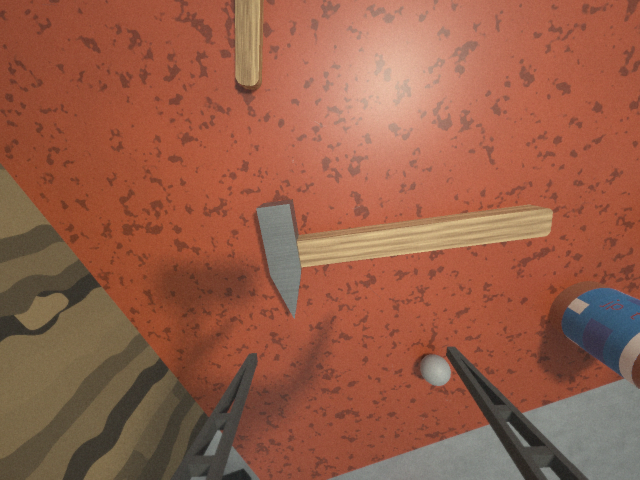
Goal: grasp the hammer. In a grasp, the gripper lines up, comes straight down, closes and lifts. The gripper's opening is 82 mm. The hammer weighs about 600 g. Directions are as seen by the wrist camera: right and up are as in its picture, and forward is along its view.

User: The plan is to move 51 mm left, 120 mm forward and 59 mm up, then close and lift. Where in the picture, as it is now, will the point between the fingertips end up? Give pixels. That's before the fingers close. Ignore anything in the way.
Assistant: (278, 229)

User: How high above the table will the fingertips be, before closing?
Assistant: 17 mm

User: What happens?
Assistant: It's held firmly, and lifts cleanly.

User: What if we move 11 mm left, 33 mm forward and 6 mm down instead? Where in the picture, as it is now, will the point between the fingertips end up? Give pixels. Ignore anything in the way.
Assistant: (325, 338)

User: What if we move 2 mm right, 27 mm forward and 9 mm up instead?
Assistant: (348, 316)

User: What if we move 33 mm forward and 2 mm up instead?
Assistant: (344, 324)

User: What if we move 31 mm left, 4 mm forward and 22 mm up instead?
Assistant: (280, 302)
